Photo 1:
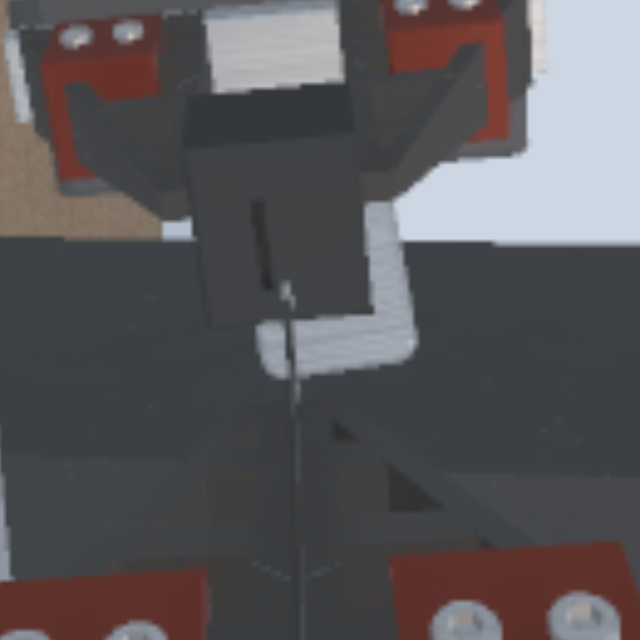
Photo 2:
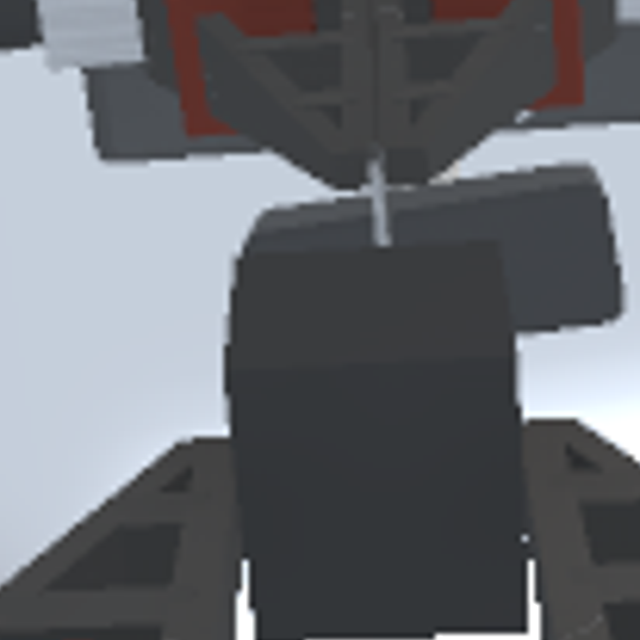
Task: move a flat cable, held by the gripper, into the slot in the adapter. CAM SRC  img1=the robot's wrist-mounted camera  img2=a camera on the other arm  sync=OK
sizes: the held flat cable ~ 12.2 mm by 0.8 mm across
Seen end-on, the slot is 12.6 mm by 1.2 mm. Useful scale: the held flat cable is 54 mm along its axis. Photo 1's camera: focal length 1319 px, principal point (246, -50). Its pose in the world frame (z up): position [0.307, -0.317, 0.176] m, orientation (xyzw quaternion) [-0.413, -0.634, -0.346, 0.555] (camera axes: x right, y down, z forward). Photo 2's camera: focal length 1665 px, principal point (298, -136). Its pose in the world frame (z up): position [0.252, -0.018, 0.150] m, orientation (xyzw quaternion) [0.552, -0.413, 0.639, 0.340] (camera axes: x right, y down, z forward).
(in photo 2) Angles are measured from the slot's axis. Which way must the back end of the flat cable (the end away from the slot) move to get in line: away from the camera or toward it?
Toward it

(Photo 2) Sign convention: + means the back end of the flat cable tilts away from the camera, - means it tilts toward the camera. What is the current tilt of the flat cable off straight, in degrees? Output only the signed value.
+7
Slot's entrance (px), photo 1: (262, 247)
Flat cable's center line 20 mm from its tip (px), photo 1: (295, 438)
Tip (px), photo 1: (291, 334)
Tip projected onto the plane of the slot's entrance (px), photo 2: (387, 360)
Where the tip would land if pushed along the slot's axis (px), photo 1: (288, 244)
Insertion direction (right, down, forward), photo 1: [0.01, -0.32, 0.95]
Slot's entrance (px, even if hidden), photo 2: (348, 362)
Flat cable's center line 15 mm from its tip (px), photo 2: (381, 178)
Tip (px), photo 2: (381, 241)

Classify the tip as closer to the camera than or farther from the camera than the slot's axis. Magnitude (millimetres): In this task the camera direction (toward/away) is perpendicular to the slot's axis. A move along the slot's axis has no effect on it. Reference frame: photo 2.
0 mm
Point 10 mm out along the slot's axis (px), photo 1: (262, 294)
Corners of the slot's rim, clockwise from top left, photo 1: (251, 201), (261, 200), (273, 291), (262, 292)
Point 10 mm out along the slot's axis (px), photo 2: (347, 293)
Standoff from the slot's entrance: 18 mm
